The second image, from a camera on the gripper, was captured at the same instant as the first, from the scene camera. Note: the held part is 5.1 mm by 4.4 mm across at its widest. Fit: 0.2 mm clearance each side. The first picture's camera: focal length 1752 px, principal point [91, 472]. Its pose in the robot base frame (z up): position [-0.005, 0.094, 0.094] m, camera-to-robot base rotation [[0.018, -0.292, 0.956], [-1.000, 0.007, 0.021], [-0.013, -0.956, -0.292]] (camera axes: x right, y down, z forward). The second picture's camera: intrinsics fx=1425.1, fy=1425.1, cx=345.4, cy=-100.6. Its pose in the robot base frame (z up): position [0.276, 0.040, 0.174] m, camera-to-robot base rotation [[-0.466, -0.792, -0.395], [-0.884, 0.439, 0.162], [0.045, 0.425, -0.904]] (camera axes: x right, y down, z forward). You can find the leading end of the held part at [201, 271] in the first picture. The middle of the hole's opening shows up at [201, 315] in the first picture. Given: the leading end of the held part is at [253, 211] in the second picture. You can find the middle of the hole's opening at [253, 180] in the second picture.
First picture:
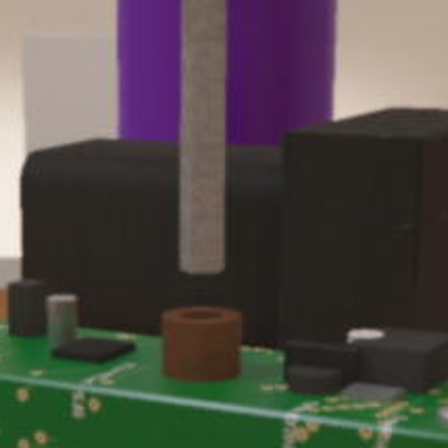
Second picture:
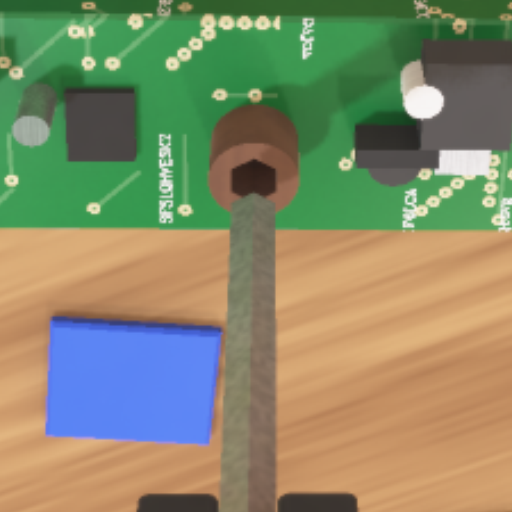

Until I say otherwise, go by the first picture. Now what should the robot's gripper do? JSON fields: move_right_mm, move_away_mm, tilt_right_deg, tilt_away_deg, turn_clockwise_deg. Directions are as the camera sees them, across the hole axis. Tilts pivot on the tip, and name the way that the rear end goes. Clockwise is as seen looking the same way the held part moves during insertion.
{"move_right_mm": 0.0, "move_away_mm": -0.1, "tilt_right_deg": 0, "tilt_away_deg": 0, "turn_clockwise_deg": 0}
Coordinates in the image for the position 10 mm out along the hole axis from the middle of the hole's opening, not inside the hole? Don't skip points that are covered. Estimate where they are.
[201, 231]
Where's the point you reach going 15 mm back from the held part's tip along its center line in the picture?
[202, 143]
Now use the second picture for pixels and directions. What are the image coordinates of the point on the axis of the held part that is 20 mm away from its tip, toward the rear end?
[250, 353]
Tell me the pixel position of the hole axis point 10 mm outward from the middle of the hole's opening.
[252, 242]
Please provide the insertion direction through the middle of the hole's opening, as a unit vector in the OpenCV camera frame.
[-0.05, -0.42, 0.90]
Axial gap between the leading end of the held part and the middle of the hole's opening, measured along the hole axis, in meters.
0.0052 m
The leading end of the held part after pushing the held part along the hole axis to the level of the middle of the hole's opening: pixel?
[253, 180]
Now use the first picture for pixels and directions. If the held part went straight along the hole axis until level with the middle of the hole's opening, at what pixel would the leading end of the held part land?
[201, 315]
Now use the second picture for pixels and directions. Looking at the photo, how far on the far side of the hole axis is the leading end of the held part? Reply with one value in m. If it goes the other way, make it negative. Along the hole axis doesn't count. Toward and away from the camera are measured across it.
-0.0001
